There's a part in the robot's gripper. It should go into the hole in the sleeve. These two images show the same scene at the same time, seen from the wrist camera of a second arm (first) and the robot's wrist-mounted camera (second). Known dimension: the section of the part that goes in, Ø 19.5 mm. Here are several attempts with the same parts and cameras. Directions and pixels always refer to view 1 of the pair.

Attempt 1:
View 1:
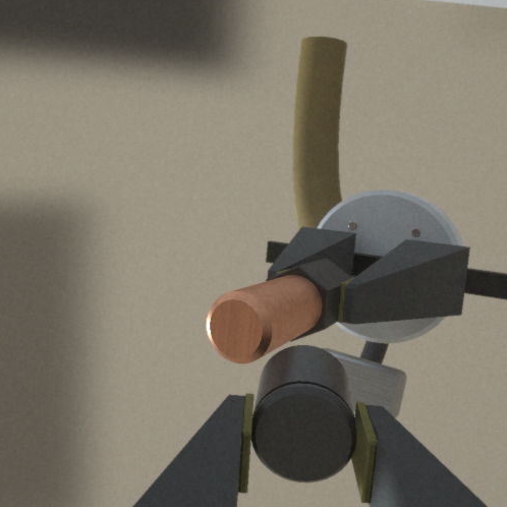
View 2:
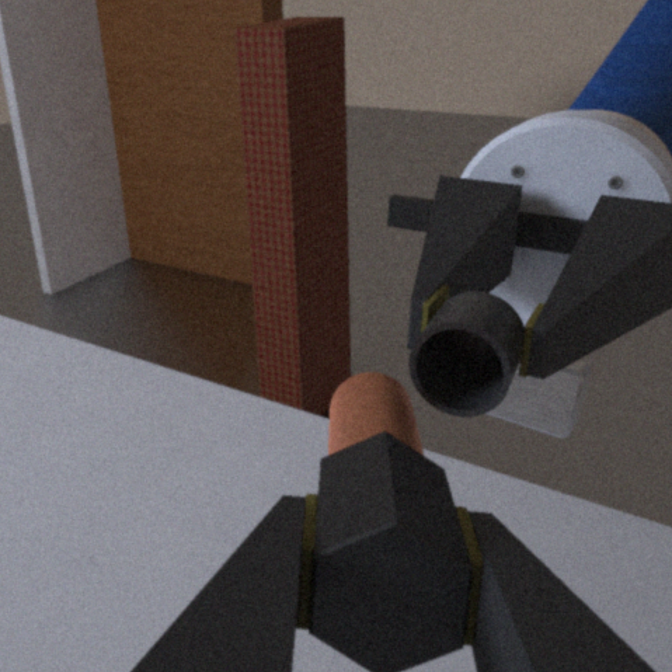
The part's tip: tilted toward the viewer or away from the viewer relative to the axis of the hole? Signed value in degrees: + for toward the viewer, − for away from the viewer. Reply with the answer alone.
6
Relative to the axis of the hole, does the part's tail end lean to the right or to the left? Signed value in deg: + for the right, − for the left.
20
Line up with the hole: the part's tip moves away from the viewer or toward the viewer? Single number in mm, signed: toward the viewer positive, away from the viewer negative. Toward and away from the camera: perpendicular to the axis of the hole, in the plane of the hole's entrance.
-11.3
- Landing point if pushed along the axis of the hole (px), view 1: (233, 332)

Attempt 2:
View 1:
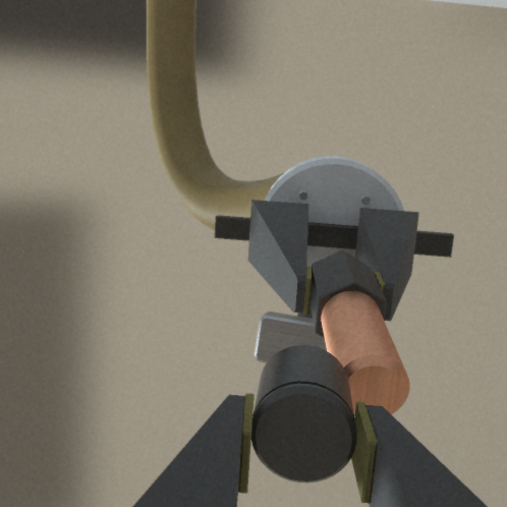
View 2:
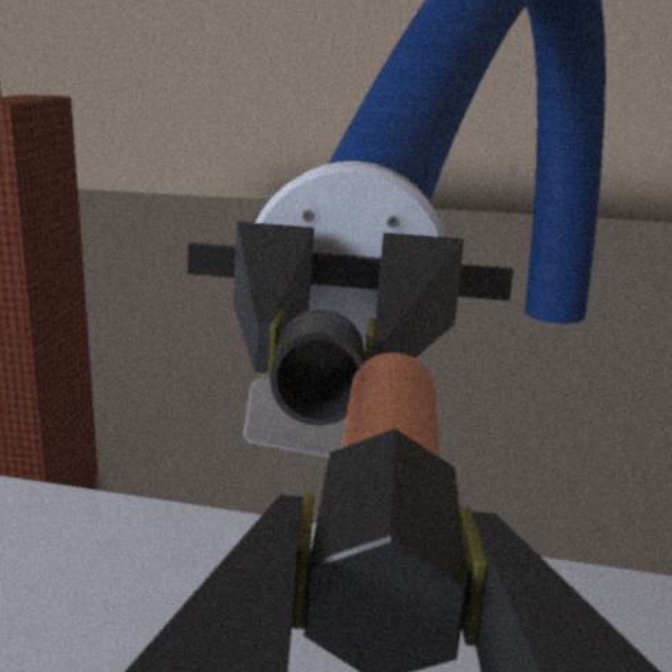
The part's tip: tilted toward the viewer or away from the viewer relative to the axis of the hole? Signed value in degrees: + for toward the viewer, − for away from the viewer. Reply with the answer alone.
-7
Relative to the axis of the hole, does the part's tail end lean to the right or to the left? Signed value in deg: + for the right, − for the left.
-3
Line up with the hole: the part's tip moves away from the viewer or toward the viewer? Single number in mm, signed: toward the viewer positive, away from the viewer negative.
3.3
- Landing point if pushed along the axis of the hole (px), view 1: (374, 394)
